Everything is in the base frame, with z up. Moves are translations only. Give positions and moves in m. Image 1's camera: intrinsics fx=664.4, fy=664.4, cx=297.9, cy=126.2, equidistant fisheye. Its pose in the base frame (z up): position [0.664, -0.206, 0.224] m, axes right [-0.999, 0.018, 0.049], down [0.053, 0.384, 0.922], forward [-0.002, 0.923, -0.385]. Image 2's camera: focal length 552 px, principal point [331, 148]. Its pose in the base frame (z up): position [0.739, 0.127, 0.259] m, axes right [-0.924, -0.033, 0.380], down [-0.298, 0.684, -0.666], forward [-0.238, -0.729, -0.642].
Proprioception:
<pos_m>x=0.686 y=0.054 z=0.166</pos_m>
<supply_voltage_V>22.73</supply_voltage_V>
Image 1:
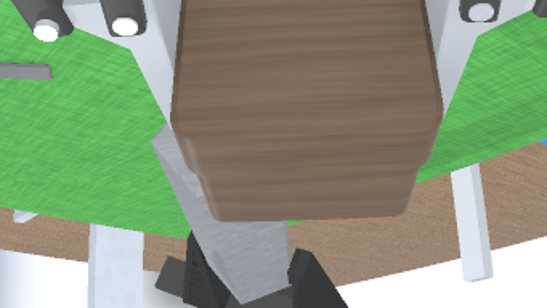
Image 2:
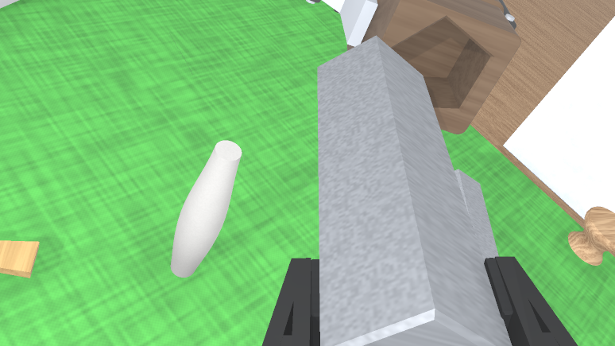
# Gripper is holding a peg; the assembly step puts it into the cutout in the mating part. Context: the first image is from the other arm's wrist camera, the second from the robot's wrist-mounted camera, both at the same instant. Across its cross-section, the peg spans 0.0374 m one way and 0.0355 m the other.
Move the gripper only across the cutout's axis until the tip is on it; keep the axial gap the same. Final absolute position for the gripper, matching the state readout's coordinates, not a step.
x=0.661 y=0.053 z=0.175
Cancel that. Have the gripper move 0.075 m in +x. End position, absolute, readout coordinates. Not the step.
x=0.761 y=0.054 z=0.166
